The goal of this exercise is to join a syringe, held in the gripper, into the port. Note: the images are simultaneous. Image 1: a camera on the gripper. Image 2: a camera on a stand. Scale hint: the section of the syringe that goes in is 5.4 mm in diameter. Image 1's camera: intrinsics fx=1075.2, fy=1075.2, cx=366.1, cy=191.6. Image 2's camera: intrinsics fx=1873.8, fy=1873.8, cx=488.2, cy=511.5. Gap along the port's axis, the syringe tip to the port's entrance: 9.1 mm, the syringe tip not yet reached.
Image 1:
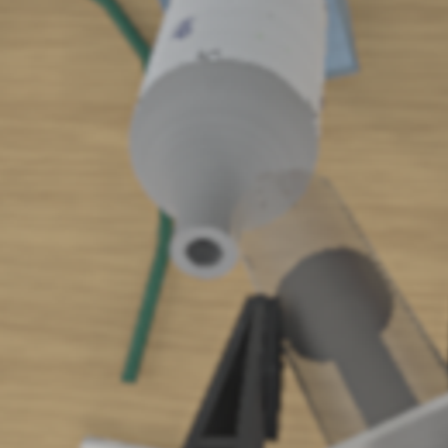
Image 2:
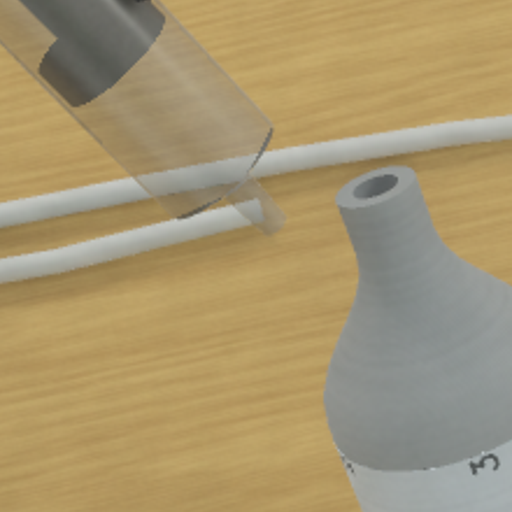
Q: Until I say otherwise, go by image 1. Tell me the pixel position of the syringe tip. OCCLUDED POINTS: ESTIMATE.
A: (266, 182)

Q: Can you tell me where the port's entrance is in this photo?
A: (204, 253)

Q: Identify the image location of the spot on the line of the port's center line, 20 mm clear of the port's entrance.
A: (191, 321)

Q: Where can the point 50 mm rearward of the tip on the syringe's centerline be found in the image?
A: (364, 363)

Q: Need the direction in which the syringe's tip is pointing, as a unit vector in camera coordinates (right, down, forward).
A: [-0.36, -0.53, 0.77]

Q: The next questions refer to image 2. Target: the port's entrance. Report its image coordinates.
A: (375, 186)

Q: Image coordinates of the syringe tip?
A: (275, 225)

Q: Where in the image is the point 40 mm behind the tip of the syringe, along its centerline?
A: (83, 24)

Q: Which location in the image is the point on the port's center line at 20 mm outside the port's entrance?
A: (334, 72)

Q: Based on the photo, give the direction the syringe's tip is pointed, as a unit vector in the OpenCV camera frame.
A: [0.60, 0.61, 0.51]

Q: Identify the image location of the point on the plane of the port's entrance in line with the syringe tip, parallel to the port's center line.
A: (296, 278)

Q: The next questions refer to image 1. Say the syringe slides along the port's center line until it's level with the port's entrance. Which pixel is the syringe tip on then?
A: (270, 153)

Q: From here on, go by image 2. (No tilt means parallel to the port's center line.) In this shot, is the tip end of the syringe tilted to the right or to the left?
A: It's tilted to the right.

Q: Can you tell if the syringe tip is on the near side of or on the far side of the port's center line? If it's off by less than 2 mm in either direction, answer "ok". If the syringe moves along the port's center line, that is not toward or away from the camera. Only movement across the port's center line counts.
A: Near side

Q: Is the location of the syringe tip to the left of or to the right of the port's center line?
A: Left

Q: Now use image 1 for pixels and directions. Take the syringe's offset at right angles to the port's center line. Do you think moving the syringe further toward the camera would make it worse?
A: Yes

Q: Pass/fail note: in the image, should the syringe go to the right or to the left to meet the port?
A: To the left
